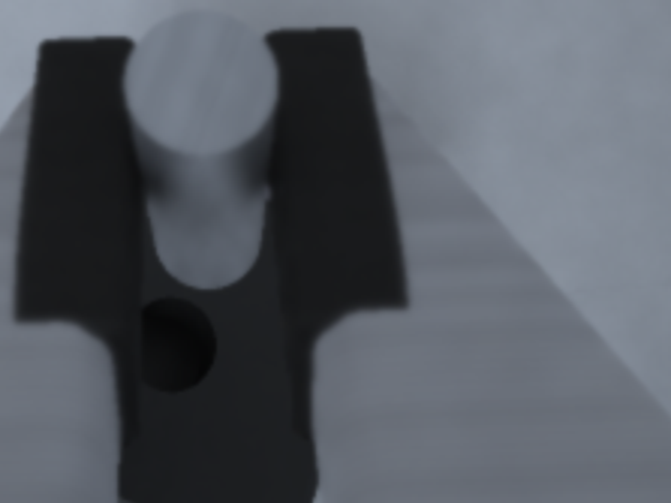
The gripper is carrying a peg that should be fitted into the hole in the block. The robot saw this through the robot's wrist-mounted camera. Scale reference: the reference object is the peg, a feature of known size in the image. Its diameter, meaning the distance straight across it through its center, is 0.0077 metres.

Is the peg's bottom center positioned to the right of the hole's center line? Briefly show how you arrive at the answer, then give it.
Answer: Bottom at (207, 234), hole at (171, 344)
Gap along the axis ≈ 37.0 mm
Pushed straight in, it lands at (160, 310)
Its miss has a component of 10.6 px to the left
Scale that way ≈ 10.25 px/mm
Offset = 10.6 / 10.25 = 1.0 mm
Final answer: no
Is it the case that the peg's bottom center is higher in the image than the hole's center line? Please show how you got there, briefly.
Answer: Bottom at (207, 234), hole at (171, 344)
Gap along the axis ≈ 37.0 mm
Pushed straight in, it lands at (160, 310)
Its miss has a component of 33.3 px toward the top of the picture
Scale that way ≈ 10.76 px/mm
Offset = 33.3 / 10.76 = 3.1 mm
Final answer: yes
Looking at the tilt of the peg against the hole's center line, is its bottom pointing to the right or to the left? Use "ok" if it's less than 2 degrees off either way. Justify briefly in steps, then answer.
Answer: Bottom at (207, 234)
30 mm back along its center line: (201, 87)
If it were straight, that would be at (280, 114)
The difference has a component of 77.9 px to the left
At about 19.46 px/mm, that's 77.9 / 19.46 = 4.0 mm
Its top leans asin(4.0 / 30) = 8° that way, so its bottom points to the right
Final answer: right
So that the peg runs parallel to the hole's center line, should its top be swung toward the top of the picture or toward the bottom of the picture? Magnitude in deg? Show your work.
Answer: Bottom at (207, 234)
30 mm back along its center line: (201, 87)
If it were straight, that would be at (280, 114)
The difference has a component of 26.6 px toward the top of the picture
At about 19.03 px/mm, that's 26.6 / 19.03 = 1.4 mm
Its top leans asin(1.4 / 30) = 3° that way, so its bottom points toward the bottom of the picture
Final answer: down, 3 degrees
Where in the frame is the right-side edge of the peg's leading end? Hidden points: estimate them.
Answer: (261, 233)
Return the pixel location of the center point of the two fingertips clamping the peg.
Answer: (201, 89)
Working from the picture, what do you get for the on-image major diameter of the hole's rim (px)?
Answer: 95 px
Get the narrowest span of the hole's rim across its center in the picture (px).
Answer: 90 px
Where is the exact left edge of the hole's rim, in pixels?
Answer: (126, 343)
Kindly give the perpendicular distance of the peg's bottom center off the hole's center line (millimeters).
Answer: 3.3 mm
